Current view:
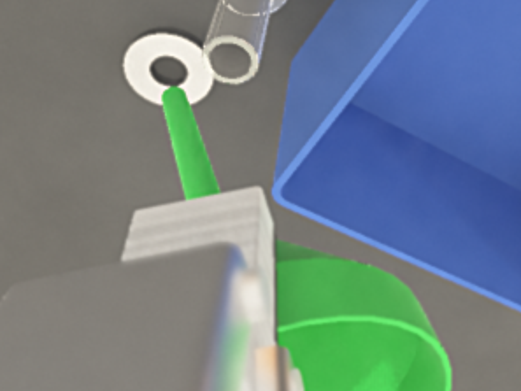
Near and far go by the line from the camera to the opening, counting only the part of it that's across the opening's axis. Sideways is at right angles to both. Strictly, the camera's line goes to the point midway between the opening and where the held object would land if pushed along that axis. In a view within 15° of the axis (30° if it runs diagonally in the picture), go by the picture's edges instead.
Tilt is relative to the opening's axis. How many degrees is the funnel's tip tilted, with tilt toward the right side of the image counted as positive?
-20°
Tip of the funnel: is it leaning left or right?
Left.
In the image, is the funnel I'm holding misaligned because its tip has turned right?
No
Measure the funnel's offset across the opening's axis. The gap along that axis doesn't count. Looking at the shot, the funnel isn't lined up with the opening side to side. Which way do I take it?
Right
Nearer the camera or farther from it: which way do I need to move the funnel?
Nearer the camera.
